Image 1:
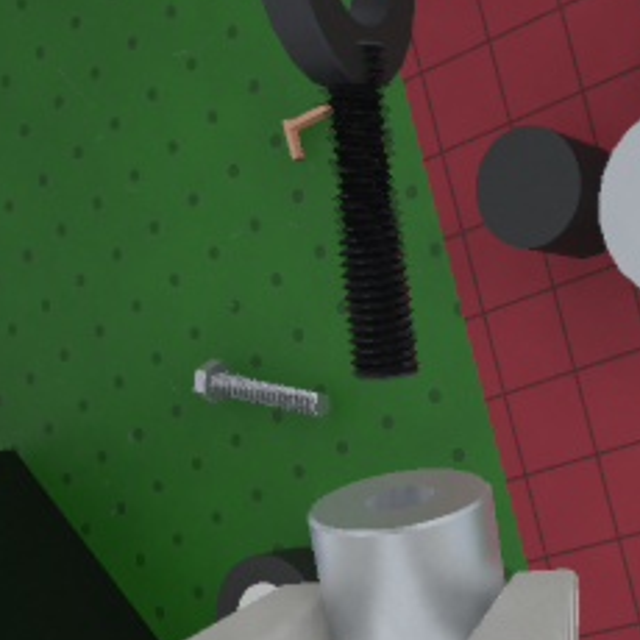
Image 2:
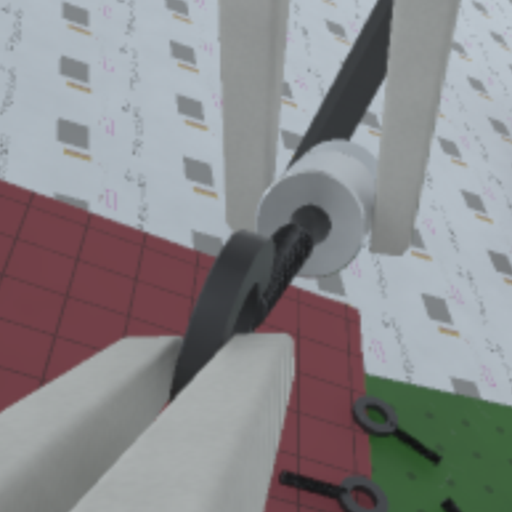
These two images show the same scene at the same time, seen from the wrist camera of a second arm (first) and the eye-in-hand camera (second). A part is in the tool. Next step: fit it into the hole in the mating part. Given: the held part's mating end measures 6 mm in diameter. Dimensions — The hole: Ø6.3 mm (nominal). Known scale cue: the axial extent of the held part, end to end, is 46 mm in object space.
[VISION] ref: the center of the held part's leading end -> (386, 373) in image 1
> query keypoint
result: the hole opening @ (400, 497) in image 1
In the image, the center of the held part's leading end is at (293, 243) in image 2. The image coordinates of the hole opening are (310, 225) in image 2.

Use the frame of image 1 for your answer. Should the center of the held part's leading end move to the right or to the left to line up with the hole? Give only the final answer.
left
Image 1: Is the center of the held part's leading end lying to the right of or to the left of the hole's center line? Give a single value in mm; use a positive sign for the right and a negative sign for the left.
1
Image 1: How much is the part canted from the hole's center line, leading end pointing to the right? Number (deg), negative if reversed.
-3
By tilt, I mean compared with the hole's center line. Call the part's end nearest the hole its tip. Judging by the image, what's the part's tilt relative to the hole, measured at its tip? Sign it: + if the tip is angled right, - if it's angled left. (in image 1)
-3°
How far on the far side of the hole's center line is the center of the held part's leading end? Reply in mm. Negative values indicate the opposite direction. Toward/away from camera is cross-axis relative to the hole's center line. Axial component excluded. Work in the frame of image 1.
0
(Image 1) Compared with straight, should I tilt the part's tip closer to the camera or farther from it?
Farther from the camera.
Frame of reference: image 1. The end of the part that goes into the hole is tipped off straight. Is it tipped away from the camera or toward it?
toward
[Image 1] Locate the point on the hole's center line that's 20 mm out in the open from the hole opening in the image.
(363, 284)
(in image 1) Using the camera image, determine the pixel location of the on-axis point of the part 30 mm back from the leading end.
(346, 19)
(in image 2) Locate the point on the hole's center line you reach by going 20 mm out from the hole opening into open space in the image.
(287, 256)
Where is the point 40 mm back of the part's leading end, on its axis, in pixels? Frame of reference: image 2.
(211, 346)
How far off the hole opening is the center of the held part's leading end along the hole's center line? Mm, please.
12 mm
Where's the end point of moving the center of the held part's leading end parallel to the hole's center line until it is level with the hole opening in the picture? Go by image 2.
(306, 226)
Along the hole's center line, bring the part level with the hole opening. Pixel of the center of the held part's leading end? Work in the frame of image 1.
(407, 496)
